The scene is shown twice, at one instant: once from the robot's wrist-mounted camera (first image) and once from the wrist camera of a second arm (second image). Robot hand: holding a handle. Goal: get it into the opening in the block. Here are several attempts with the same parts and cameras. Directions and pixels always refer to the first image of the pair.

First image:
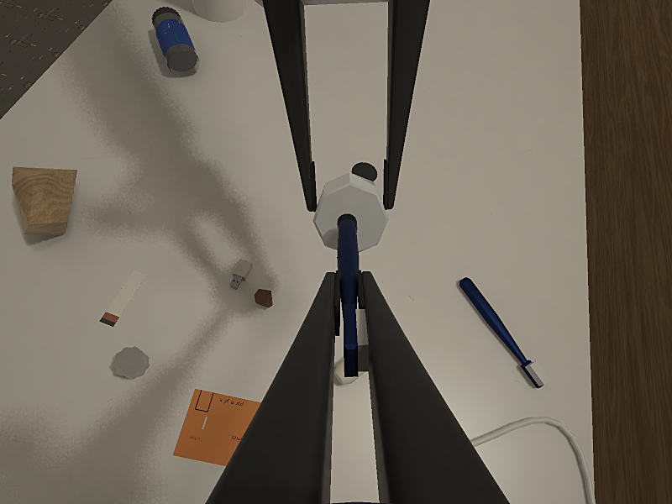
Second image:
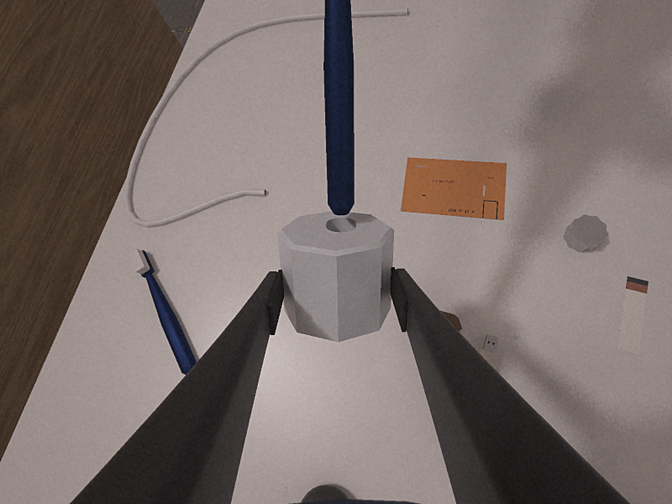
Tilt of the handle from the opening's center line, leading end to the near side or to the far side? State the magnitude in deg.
0.0 degrees

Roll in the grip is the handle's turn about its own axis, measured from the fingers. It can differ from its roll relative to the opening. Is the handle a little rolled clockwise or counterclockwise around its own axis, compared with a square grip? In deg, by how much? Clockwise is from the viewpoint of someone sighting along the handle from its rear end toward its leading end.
0.0 degrees

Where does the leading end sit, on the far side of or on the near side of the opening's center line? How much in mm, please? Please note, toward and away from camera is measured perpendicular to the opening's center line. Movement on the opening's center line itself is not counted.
0 mm

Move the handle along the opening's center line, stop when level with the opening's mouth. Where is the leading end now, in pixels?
(347, 226)

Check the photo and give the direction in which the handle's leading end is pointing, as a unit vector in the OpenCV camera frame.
[0.02, -0.35, 0.94]

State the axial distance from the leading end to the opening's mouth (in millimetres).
5

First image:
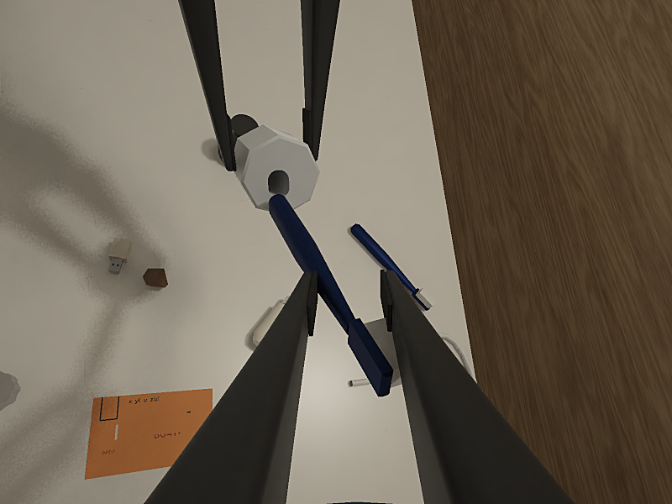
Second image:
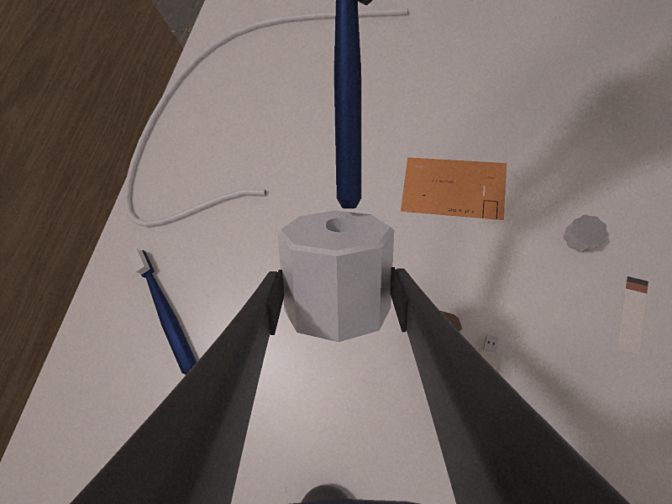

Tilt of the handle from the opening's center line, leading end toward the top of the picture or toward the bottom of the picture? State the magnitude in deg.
7.5 degrees up

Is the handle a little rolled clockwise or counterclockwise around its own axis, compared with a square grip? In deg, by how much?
4.7 degrees clockwise

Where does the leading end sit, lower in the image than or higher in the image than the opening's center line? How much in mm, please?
9 mm lower

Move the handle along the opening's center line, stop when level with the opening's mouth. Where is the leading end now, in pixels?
(273, 200)

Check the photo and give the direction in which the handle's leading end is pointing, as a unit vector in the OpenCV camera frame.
[-0.38, -0.53, 0.76]

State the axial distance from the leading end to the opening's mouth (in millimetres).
4
